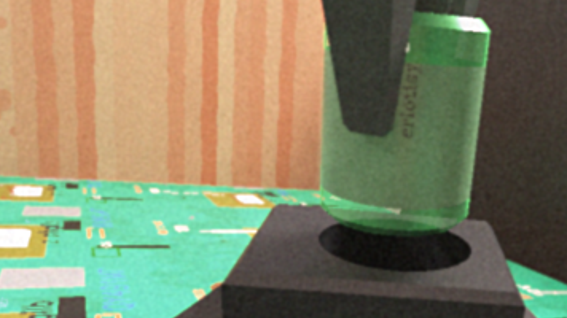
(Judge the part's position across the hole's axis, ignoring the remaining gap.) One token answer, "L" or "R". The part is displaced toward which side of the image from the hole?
L

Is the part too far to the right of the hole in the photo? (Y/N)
N
